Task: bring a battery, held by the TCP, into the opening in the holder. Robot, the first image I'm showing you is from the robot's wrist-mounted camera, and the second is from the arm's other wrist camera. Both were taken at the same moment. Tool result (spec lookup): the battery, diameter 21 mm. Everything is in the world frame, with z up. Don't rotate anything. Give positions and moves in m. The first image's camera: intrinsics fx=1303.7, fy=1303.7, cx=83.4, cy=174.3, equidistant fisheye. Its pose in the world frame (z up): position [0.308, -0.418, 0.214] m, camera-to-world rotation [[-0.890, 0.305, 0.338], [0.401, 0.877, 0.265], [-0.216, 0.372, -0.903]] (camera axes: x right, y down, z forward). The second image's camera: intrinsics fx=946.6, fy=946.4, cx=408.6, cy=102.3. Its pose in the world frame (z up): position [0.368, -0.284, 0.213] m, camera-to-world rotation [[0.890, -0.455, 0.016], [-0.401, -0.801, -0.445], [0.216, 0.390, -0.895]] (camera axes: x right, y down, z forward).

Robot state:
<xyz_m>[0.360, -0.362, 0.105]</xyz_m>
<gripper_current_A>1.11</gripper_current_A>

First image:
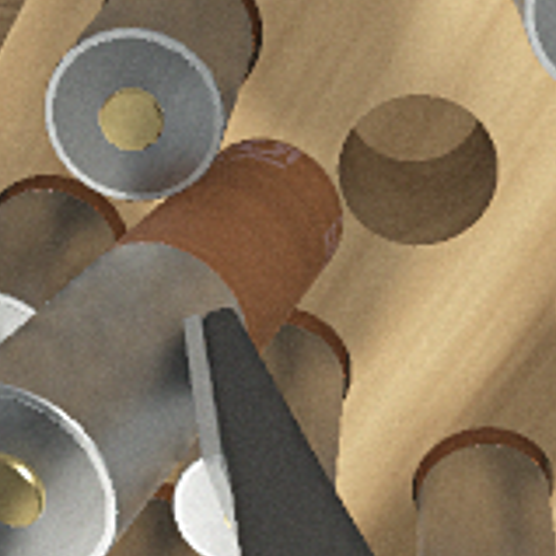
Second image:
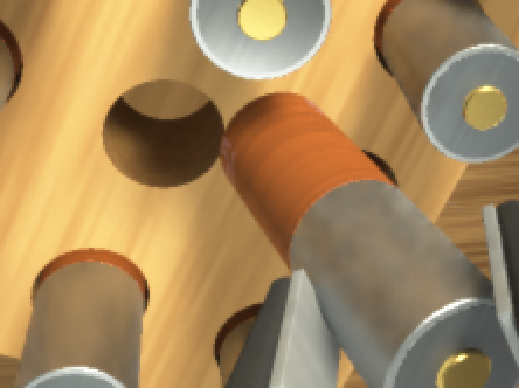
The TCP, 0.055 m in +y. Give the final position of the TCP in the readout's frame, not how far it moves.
[0.360, -0.307, 0.105]
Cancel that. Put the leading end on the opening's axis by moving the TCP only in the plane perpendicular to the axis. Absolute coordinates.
[0.341, -0.356, 0.105]
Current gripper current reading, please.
1.11 A
